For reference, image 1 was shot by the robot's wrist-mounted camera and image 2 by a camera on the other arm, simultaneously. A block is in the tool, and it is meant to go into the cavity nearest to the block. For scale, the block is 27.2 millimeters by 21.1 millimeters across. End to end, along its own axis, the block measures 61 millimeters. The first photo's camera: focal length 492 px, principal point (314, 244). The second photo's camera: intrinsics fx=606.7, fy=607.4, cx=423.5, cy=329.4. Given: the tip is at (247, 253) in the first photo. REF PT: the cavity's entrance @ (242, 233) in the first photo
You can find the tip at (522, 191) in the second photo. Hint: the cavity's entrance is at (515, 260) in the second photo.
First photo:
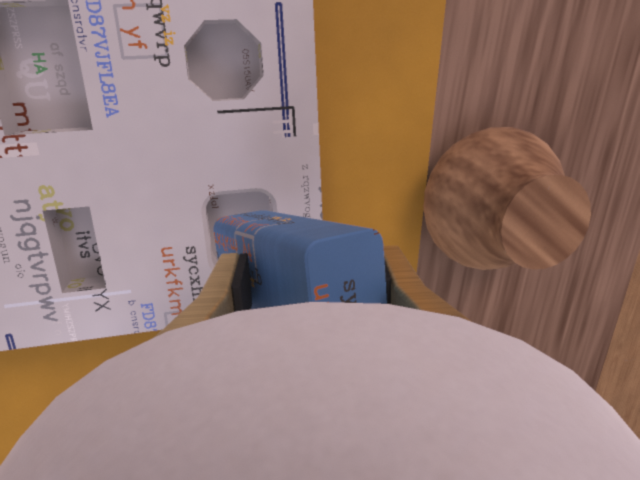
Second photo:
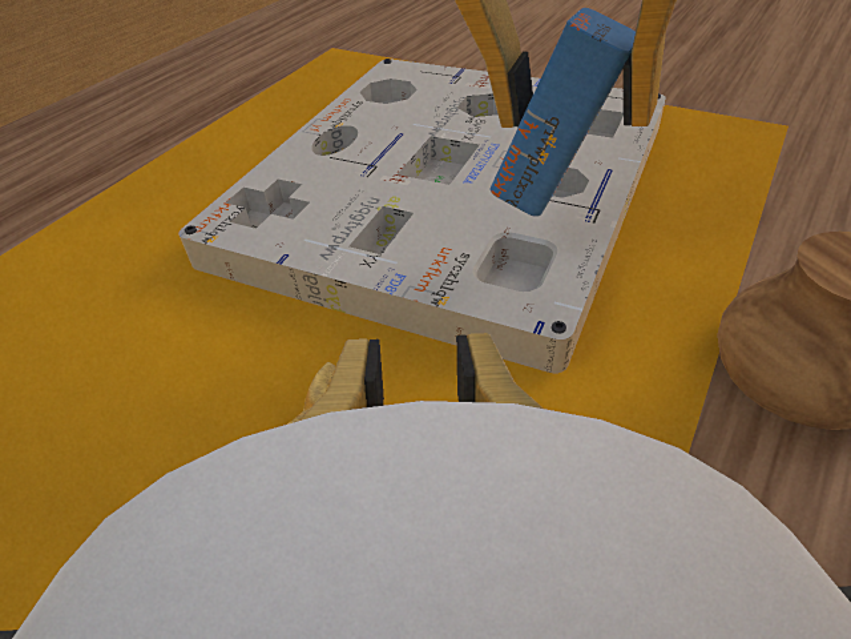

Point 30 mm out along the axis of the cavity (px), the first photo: (247, 259)
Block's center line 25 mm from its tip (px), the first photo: (280, 266)
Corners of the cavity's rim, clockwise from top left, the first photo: (203, 196), (271, 190), (277, 267), (213, 274)
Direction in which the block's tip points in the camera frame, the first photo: [-0.50, -0.13, 0.86]
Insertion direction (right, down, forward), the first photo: [-0.19, -0.32, 0.93]
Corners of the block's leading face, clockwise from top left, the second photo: (509, 165), (554, 190), (537, 219), (488, 192)
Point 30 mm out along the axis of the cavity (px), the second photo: (519, 197)
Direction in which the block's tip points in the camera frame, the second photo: [-0.31, 0.66, 0.69]
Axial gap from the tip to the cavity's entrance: 31.2 mm
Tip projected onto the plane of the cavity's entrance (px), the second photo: (518, 256)
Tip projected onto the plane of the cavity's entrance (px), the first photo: (242, 227)
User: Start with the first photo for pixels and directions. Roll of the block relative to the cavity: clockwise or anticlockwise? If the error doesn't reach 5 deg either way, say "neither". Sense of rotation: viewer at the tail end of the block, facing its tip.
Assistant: neither
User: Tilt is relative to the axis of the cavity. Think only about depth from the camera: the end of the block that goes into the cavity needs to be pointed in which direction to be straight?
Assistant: Toward the camera
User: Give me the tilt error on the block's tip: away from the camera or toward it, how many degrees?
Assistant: Away from the camera, 7°
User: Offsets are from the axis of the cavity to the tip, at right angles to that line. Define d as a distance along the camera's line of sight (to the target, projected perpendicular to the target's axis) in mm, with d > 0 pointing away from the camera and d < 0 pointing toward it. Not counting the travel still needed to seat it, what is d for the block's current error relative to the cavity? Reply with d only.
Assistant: -2.6
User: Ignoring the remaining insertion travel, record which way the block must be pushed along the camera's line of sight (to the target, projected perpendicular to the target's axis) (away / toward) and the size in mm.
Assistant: Away, 2.6 mm
